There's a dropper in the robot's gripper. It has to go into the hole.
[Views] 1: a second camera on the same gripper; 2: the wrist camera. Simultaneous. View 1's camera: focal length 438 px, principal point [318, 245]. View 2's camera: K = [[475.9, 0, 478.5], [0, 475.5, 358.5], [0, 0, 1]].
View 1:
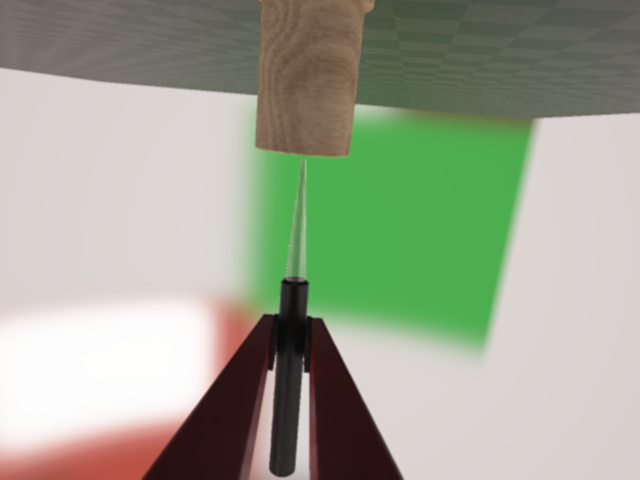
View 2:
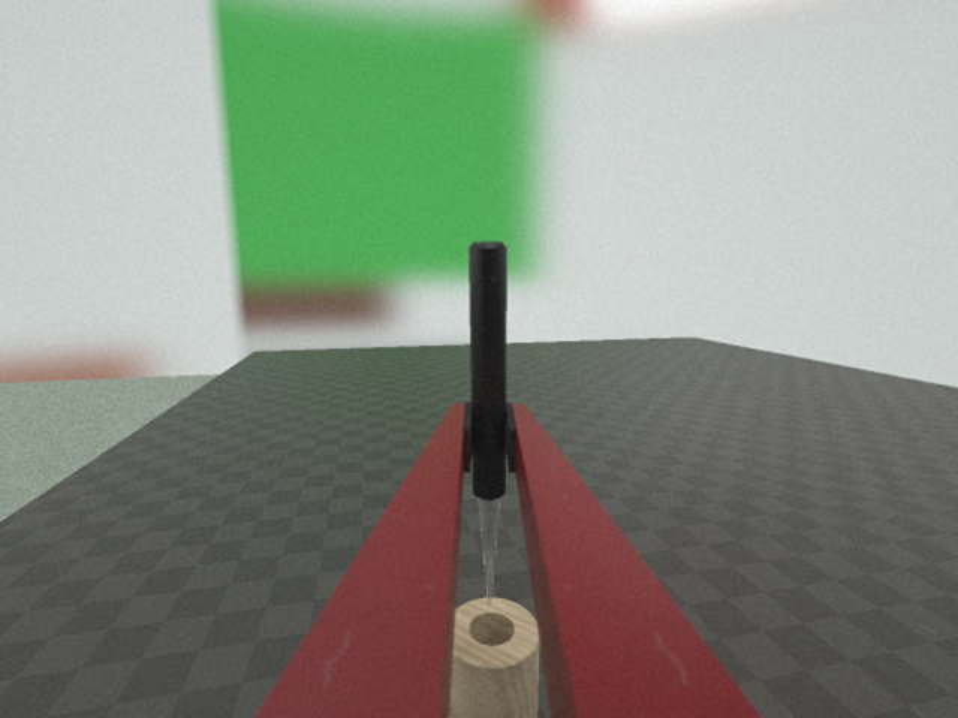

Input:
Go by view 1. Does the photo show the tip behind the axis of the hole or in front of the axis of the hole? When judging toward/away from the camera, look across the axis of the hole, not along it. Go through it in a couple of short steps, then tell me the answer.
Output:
View 1: tip at [303, 158], hole at [302, 151]
View 2: tip at [489, 603], hole at [491, 628]
Let g be the gap along the axis, d the offset away from view 1's camera, and s the offset to the right in view 1
s ≈ 0.5 mm
In view 1 it looks 2.0 mm out along the axis: 1.0 g - 0.08 d = 2.0
In view 2 it looks 6.1 mm out along the axis: 0.77 g + 0.64 d - 0.01 s = 6.1
Solving: g = 2.5 mm, d = 6.5 mm
Answer: Behind
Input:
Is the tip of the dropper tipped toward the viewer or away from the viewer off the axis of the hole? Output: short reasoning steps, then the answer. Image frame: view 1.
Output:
Tip at [303, 158]
50 mm back along its center line: [292, 326]
If it were straight, that would be at [291, 317]
The difference has a component of 9.5 px toward the viewer
At about 1.46 px/mm, that's 9.5 / 1.46 = 6.5 mm
Its tail end leans asin(6.5 / 50) = 7° that way, so its tip points away from the viewer
Answer: Away
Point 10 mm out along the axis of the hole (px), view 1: [299, 188]
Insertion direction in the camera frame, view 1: [0.09, -0.96, -0.28]
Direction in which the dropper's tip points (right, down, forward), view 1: [0.08, -0.99, -0.15]
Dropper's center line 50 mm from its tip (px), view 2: [488, 442]
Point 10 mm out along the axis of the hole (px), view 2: [491, 594]
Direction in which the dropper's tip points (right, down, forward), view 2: [0.01, 0.95, 0.30]
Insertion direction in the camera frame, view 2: [0.00, 0.98, 0.18]
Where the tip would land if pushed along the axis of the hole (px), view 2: [489, 611]
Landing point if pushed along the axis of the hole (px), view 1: [304, 149]
